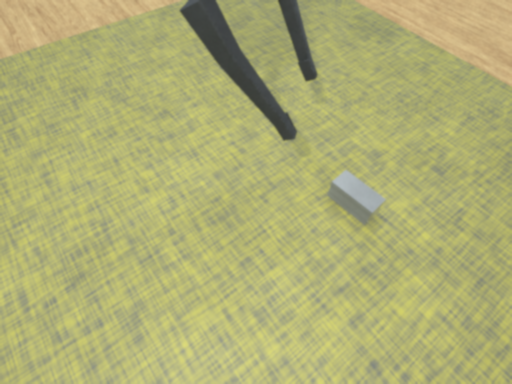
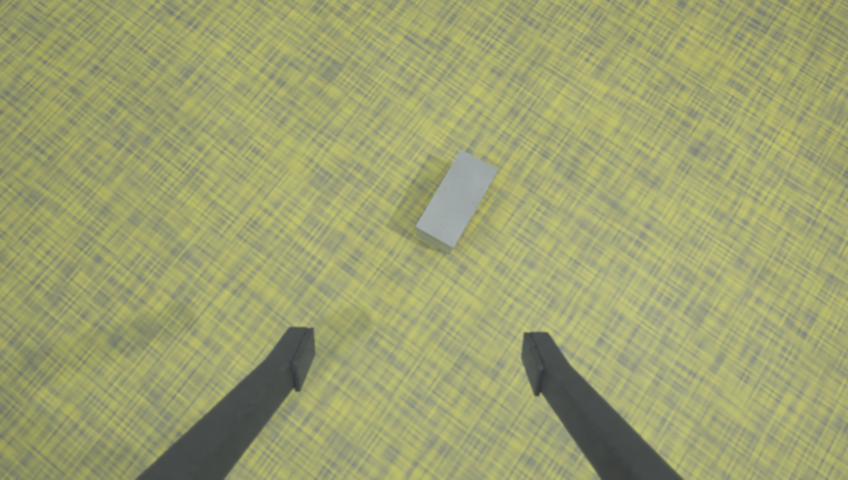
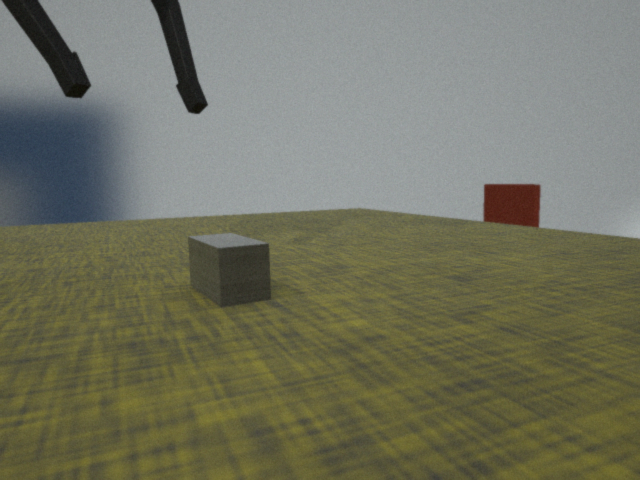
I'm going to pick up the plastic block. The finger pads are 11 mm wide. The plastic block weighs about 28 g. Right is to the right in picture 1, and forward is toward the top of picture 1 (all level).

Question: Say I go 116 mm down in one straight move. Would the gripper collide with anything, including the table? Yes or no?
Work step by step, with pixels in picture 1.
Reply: Path of the gripper's tip: [301, 104] to [288, 180]
Height above the table: 100 mm to -16 mm
After 98 mm, a finger hits the table at [275, 202].
Answer: Yes
